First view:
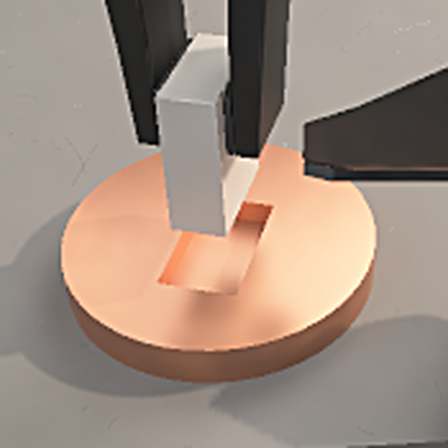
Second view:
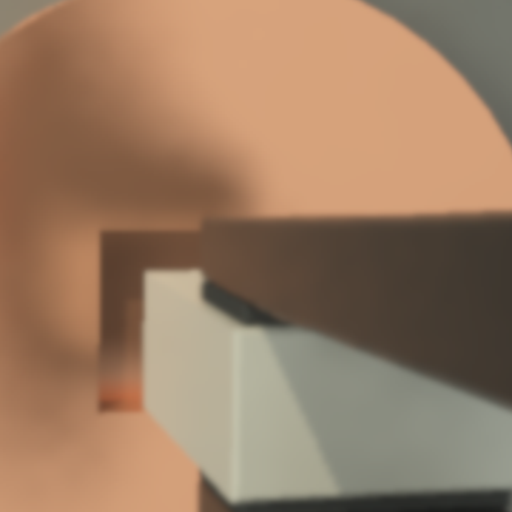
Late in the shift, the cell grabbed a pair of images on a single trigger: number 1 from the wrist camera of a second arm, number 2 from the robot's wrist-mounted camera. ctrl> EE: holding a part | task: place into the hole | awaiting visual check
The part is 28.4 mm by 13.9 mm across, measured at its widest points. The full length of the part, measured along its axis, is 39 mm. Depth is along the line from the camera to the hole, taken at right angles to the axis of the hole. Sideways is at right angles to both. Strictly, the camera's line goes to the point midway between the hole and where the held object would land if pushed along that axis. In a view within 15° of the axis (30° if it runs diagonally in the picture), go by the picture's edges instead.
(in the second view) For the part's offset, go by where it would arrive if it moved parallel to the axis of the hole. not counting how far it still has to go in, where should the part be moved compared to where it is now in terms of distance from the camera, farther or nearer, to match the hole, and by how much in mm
farther, 1 mm
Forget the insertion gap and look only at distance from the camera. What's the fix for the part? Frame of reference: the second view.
Move it away from the camera.
